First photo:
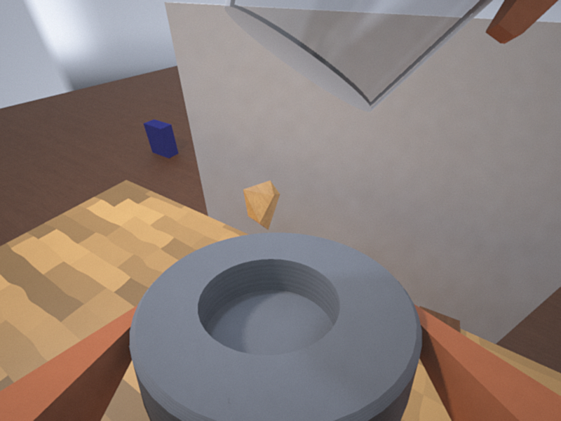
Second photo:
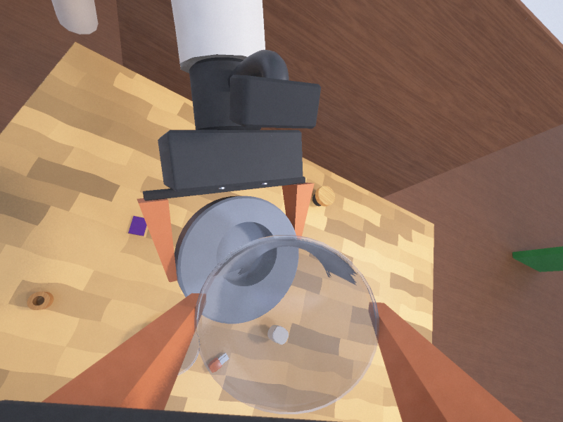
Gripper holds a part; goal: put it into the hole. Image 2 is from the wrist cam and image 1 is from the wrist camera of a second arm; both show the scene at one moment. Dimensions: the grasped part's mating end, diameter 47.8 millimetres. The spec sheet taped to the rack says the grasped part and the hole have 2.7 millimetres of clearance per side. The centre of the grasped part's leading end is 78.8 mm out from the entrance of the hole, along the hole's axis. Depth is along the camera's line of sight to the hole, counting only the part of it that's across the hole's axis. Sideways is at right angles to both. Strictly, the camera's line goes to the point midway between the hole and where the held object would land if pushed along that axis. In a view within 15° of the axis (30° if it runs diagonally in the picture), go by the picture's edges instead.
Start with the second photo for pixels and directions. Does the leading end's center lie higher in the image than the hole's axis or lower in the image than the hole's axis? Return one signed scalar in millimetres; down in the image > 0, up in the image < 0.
7.1
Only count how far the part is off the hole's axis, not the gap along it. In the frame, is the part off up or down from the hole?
down
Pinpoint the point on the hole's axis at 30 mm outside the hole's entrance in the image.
x=264, y=261
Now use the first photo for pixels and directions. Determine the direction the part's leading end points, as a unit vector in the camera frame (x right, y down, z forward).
[-0.52, 0.78, 0.34]
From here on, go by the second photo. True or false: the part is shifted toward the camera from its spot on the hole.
True
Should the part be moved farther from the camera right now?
Yes
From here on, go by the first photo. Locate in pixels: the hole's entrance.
x=269, y=295
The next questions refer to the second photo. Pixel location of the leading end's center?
x=287, y=286
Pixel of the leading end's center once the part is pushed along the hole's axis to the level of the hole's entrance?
x=237, y=258
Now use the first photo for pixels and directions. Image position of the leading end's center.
x=301, y=64
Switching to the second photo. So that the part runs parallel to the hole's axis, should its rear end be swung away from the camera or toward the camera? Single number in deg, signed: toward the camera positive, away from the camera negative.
-26.8
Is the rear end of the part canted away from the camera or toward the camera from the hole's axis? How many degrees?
toward, 26.8°
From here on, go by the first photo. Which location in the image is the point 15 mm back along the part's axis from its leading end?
x=332, y=10
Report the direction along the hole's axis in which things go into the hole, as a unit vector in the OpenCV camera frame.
[-0.01, 0.93, 0.36]
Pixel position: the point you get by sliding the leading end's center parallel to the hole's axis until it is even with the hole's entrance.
x=294, y=293
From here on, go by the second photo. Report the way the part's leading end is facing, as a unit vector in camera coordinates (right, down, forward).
[0.04, -0.07, 1.00]
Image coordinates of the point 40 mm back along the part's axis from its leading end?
x=285, y=321
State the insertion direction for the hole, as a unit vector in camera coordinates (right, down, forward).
[-0.49, -0.05, 0.87]
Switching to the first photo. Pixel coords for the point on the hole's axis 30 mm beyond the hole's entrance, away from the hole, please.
x=268, y=224
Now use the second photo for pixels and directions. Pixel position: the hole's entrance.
x=248, y=254
